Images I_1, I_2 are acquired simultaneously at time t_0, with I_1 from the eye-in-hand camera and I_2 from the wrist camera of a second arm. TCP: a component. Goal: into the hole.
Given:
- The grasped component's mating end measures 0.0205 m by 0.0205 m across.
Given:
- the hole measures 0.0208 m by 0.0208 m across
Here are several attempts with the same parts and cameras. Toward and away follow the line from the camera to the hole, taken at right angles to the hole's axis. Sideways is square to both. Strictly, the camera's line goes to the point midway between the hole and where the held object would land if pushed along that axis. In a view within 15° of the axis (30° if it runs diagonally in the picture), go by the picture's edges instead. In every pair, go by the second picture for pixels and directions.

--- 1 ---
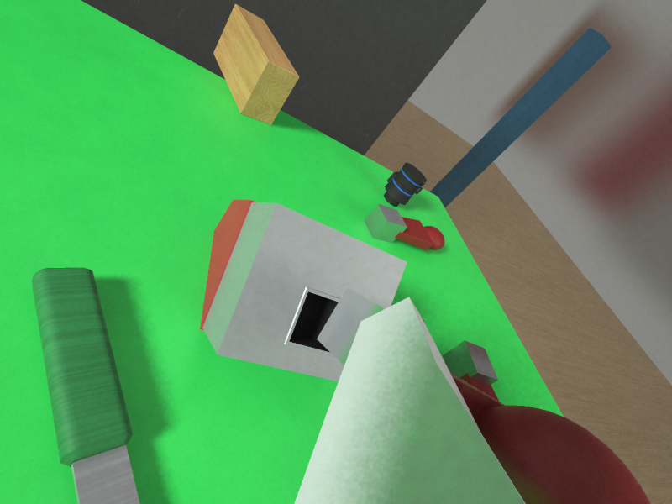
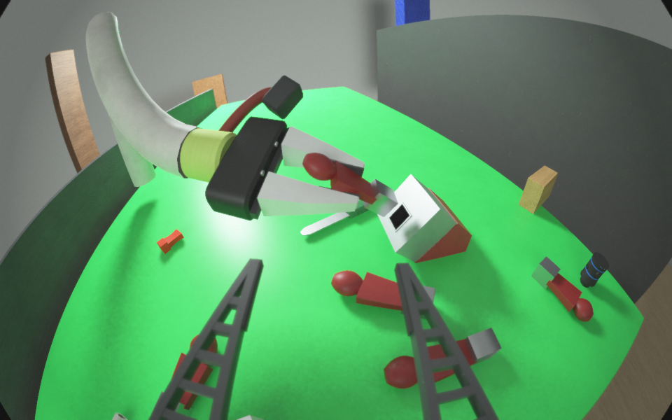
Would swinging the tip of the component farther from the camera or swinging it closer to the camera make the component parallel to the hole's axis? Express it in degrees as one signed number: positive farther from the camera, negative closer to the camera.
2
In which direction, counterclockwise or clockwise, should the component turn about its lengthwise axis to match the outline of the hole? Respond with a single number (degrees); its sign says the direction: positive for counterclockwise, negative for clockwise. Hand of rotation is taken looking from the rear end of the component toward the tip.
9
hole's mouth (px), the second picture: (399,216)
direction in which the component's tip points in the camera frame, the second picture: [0.83, 0.38, 0.42]

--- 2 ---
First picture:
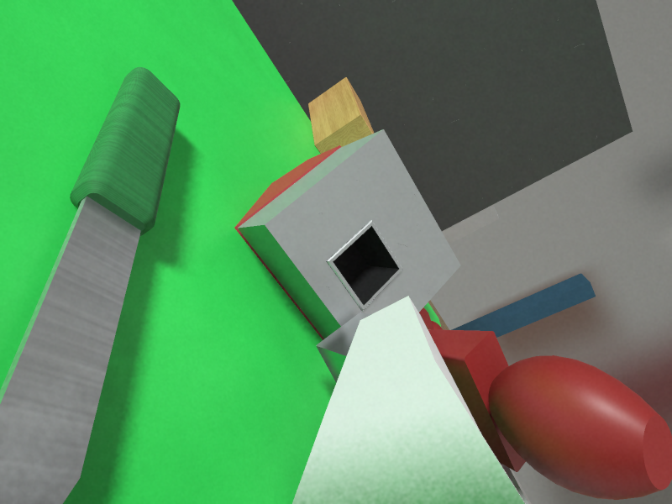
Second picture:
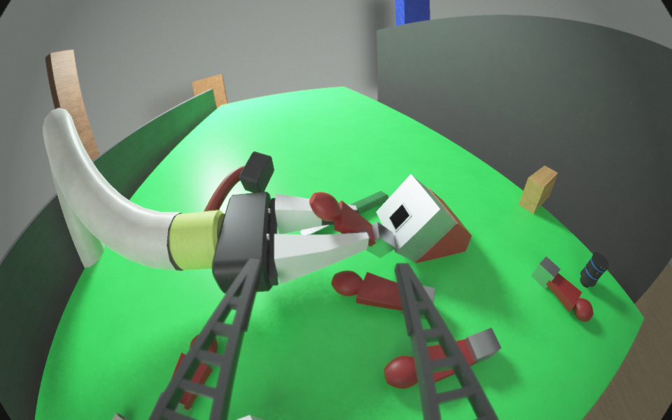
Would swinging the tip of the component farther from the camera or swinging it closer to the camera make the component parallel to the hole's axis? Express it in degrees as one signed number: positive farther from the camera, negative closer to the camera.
2
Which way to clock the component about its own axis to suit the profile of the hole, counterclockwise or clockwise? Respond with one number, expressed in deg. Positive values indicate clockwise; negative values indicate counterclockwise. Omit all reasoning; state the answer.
-10
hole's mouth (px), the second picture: (399,216)
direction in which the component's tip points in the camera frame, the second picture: [0.76, 0.49, 0.42]

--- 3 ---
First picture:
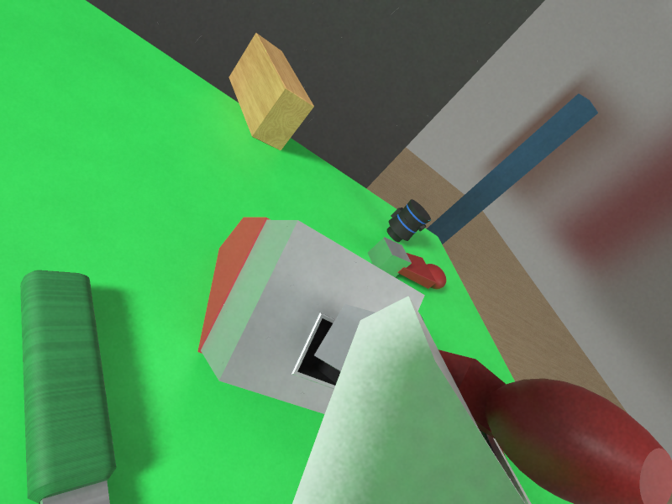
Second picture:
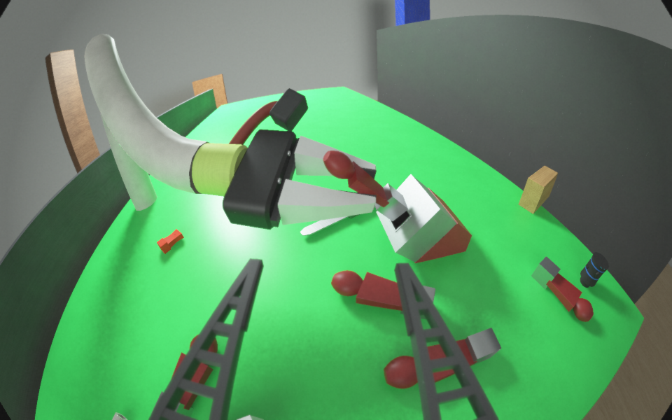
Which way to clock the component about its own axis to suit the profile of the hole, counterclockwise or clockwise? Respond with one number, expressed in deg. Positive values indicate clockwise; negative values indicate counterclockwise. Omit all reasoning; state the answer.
-9
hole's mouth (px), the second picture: (399,216)
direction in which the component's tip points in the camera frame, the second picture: [0.76, 0.47, 0.45]

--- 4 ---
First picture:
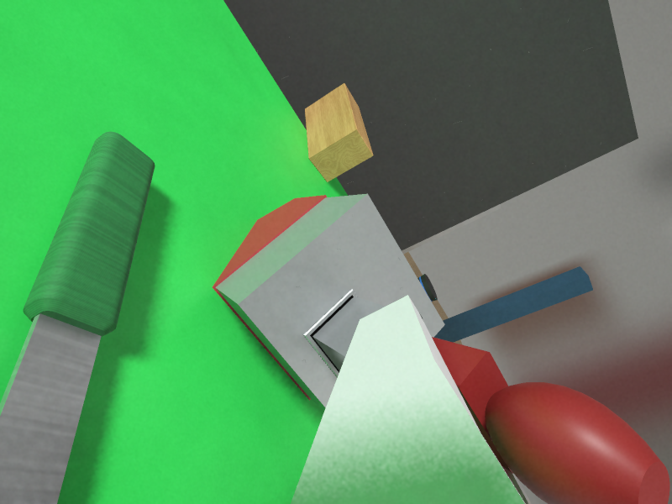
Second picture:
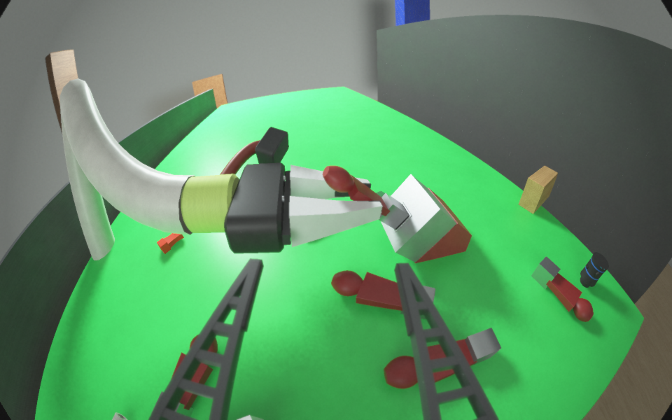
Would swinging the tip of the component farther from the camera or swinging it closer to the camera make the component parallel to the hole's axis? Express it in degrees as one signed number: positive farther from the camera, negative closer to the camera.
0
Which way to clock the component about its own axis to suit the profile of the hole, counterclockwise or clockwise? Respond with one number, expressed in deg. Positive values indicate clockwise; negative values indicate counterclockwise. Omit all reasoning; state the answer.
0
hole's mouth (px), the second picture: (399,216)
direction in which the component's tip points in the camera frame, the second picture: [0.79, 0.42, 0.45]

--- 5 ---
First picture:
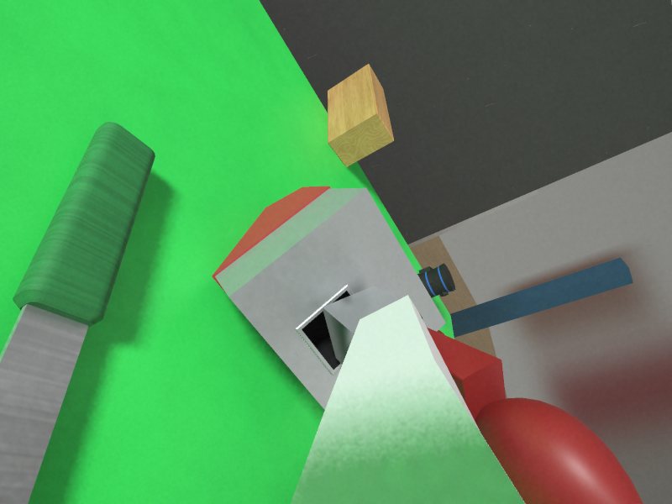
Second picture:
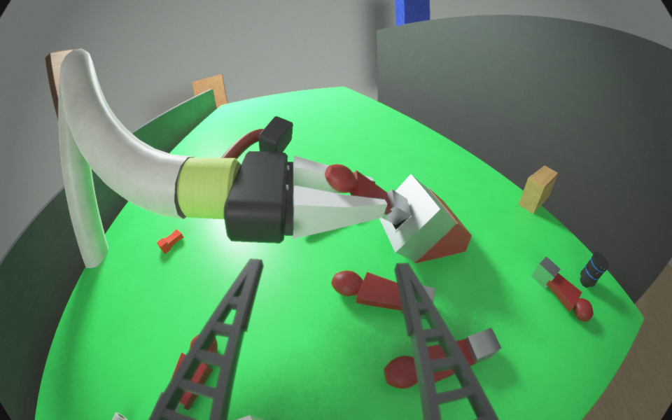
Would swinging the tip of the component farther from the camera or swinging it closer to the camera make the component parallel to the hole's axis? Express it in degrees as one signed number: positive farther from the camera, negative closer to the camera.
-2
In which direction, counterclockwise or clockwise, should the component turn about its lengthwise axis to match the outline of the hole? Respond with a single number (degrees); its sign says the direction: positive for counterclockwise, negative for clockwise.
19
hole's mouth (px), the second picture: (399,216)
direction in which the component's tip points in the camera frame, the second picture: [0.80, 0.37, 0.47]
